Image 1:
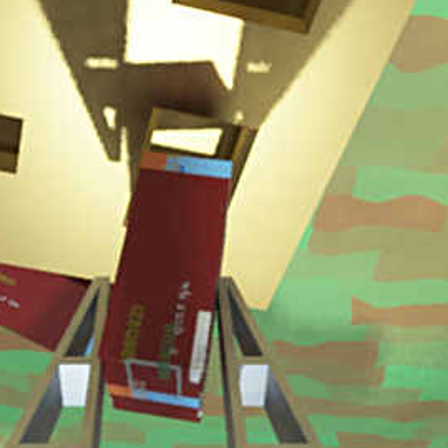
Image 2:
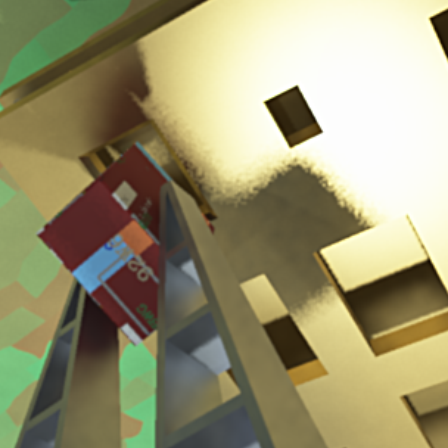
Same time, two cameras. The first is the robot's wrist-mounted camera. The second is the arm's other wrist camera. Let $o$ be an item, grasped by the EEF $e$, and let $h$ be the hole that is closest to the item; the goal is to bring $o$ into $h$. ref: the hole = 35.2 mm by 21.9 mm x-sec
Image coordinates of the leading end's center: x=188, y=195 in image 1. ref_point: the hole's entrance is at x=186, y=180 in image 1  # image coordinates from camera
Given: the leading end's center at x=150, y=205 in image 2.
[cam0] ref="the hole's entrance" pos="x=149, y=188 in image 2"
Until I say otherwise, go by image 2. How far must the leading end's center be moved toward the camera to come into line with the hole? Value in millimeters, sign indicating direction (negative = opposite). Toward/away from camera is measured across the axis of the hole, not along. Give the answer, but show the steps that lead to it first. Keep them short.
Image 2: leading end at x=150, y=205, hole at x=149, y=188
Image 1: leading end at x=188, y=195, hole at x=186, y=180
Let g be the gap along the axis, d the offset away from image 2's camera, and s the offset to the right in image 2
s ≈ 0.9 mm
In image 2 it looks 5.0 mm out along the axis: 0.53 g + 0.85 d = 5.0
In image 1 it looks 3.5 mm out along the axis: 0.63 g - 0.51 d - 0.59 s = 3.5
Solving: g = 7.4 mm, d = 1.3 mm
Answer: +1.3
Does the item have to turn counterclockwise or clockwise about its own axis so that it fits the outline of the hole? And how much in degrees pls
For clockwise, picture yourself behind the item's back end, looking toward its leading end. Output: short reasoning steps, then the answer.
Across its leading end, its midline runs from x=114, y=164 to x=187, y=246
Matched to the hole, that would run from x=124, y=157 to x=177, y=253
So it's rolled about 13° counterclockwise
Answer: clockwise, 13°
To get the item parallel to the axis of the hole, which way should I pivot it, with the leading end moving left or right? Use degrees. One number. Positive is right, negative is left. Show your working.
Leading end at x=150, y=205
30 mm back along its center line: x=132, y=237
If it were straight, that would be at x=145, y=272
The difference has a component of 15.7 px left
At about 4.04 px/mm, that's 15.7 / 4.04 = 3.9 mm
Its back end leans asin(3.9 / 30) = 7° that way, so its leading end points right
Answer: -7
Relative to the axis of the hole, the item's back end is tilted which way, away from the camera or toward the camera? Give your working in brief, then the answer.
Leading end at x=150, y=205
30 mm back along its center line: x=132, y=237
If it were straight, that would be at x=145, y=272
The difference has a component of 29.8 px toward the camera
At about 3.26 px/mm, that's 29.8 / 3.26 = 9.1 mm
Its back end leans asin(9.1 / 30) = 18° that way, so its leading end points away from the camera
Answer: toward
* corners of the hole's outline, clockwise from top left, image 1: x=160, y=115, x=249, y=134, x=210, y=237, x=130, y=222
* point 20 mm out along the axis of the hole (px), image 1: x=186, y=235
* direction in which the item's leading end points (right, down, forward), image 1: [0.17, -0.81, 0.56]
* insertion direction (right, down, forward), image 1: [0.03, -0.62, 0.79]
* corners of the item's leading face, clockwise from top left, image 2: x=91, y=184, x=137, y=143, x=212, y=226, x=163, y=266
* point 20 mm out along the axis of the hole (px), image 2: x=145, y=226
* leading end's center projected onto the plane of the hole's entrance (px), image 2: x=152, y=191
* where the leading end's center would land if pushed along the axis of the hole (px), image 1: x=188, y=175
